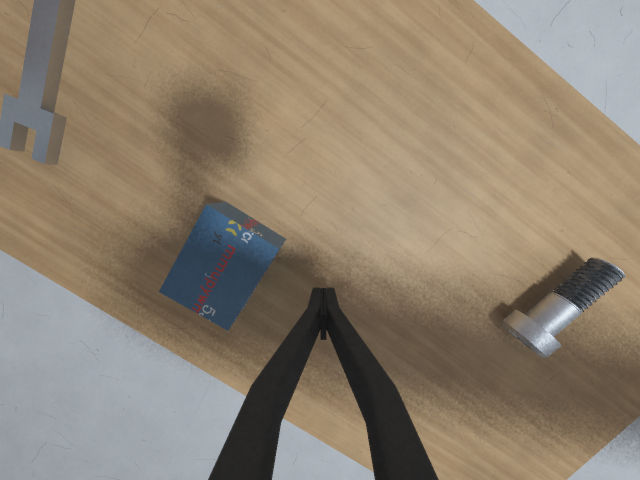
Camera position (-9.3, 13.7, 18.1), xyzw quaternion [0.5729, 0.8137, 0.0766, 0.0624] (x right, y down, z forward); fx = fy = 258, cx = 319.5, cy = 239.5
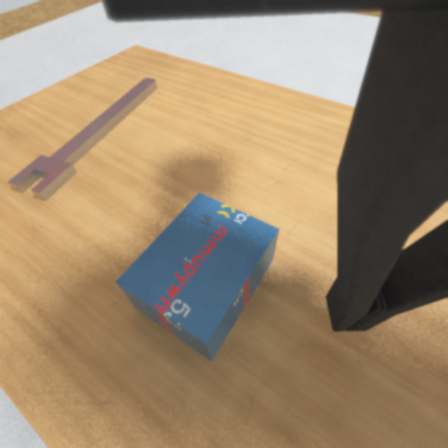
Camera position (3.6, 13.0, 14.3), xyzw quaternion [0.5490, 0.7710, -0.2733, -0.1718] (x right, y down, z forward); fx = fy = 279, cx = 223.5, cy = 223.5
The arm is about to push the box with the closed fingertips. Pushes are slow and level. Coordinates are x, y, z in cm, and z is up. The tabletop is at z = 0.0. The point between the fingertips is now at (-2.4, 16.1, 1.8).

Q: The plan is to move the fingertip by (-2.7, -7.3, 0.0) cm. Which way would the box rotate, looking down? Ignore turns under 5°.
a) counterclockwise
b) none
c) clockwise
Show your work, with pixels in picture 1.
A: The push goes from (323, 298) to (230, 225).
In picture 1, it goes mostly left.
The center of mass is at (226, 263).
The push's line passes above the center of mass.
Pushing left, above the center of mass, turns it counterclockwise.
Answer: a

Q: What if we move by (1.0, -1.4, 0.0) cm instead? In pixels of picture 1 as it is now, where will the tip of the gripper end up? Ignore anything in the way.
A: (298, 305)

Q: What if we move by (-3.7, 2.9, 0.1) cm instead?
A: (385, 263)

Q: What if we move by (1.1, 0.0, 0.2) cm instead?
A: (318, 314)
